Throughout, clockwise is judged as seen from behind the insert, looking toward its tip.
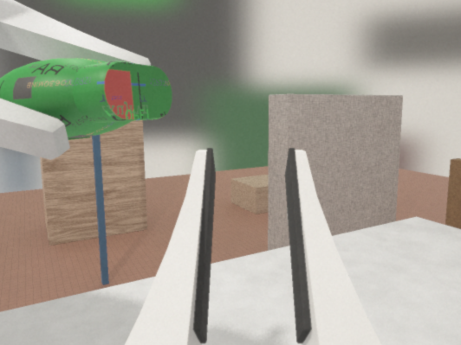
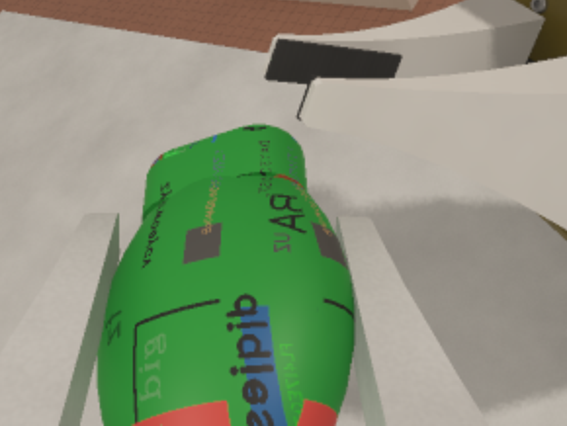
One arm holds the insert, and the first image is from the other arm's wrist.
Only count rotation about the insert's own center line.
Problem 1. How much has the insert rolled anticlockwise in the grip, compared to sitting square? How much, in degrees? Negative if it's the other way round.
27
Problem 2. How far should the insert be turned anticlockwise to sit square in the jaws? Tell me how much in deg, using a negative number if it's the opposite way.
-27
